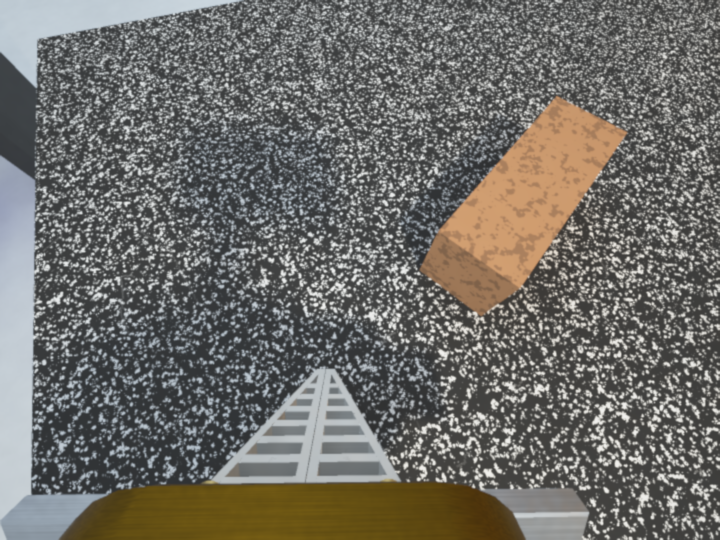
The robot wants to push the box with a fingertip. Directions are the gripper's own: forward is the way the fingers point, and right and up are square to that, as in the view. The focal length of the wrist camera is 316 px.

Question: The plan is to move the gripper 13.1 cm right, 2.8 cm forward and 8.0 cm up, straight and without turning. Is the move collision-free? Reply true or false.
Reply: false

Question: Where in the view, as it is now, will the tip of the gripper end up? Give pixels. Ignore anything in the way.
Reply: (648, 168)

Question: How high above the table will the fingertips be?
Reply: 3.7 cm

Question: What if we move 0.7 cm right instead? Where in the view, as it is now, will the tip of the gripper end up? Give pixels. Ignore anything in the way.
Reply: (344, 381)
